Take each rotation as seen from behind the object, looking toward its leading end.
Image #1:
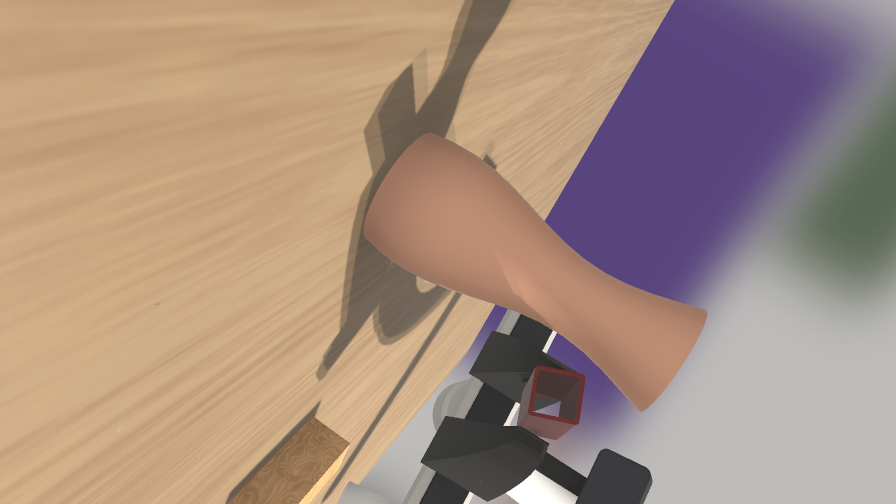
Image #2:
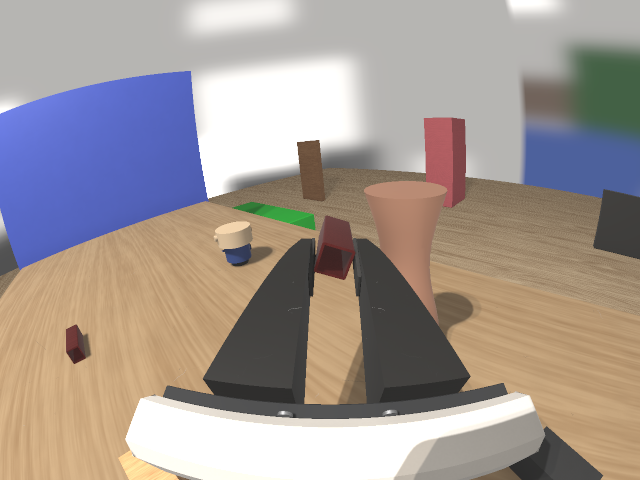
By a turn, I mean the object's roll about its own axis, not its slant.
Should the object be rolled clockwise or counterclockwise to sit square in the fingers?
Counterclockwise
